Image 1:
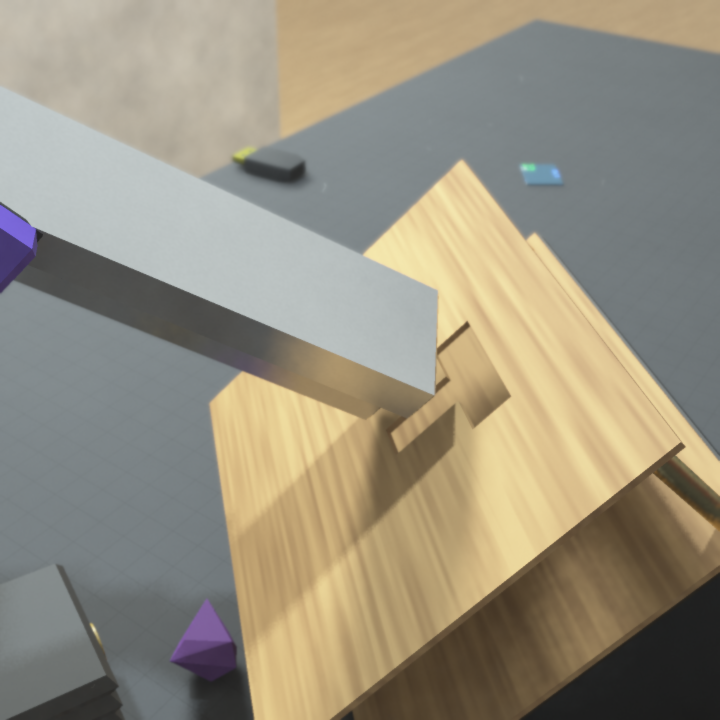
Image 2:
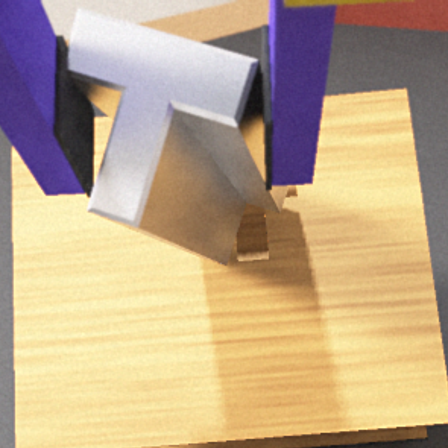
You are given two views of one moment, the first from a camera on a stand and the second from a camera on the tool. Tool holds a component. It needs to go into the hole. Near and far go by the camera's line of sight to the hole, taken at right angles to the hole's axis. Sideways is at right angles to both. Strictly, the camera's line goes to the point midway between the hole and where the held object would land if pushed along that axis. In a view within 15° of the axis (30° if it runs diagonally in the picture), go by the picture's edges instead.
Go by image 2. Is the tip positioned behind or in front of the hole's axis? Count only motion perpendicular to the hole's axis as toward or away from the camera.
In front
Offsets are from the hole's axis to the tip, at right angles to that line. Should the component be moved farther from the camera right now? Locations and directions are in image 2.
Yes
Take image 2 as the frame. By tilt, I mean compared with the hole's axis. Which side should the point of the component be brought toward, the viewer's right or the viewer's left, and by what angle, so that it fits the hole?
The viewer's left, 6.1°
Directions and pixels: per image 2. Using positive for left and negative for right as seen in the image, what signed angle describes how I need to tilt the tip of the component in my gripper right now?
6.1°
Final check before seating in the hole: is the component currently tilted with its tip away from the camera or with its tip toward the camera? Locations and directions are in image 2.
It is tilted with its tip 16.2° away from the camera.
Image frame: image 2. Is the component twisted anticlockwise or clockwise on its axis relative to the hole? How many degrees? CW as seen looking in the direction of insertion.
Clockwise, 23.7°
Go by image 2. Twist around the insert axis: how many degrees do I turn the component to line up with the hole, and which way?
23.7°, counterclockwise
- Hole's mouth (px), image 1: (438, 400)
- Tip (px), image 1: (403, 375)
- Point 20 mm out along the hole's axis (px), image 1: (377, 352)
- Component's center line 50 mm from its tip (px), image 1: (191, 286)
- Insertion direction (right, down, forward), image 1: [0.67, 0.51, 0.53]
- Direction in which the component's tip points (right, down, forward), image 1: [0.86, 0.36, 0.35]
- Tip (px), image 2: (228, 213)
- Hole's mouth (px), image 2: (249, 213)
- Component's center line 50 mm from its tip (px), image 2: (197, 184)
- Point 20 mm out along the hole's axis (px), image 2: (248, 182)
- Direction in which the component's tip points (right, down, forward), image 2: [0.13, -0.07, 0.99]
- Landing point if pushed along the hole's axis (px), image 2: (229, 222)
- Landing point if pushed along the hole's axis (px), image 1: (422, 390)
